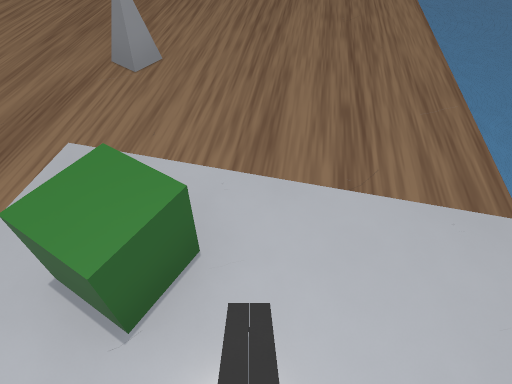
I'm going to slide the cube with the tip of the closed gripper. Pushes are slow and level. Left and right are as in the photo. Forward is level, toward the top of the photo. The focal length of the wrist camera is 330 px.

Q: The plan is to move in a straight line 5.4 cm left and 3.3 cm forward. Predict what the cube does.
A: It slides along with almost no turn.

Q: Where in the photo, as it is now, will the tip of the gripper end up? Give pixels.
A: (141, 251)

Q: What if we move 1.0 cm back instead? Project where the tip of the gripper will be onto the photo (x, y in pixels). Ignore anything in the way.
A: (248, 342)
